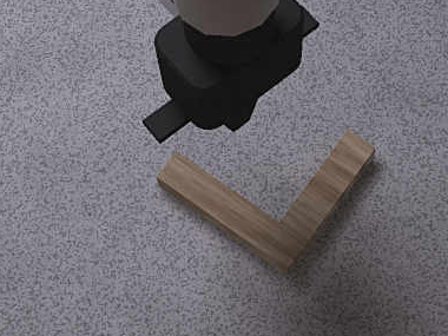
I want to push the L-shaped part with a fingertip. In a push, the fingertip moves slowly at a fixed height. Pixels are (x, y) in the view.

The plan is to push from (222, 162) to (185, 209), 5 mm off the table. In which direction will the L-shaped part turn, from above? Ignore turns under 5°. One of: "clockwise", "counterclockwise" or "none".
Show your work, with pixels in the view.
In the view, it goes mostly down.
The center of mass is at (272, 202).
The push's line passes left of the center of mass.
Pushing down, left of the center of mass, turns it counterclockwise.
Answer: counterclockwise
